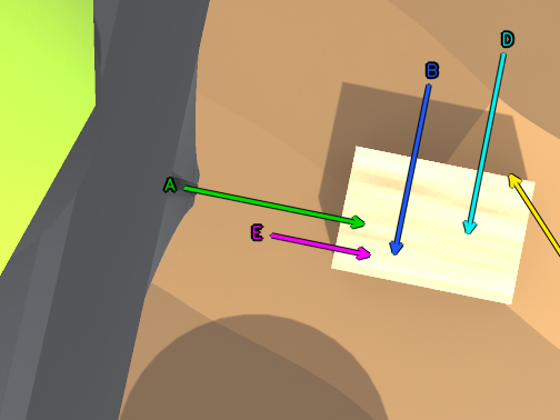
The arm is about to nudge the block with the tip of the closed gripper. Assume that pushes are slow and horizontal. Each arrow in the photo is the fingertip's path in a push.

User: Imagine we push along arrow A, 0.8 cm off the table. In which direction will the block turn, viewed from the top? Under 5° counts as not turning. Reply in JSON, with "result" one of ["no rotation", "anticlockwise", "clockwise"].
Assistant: {"result": "no rotation"}
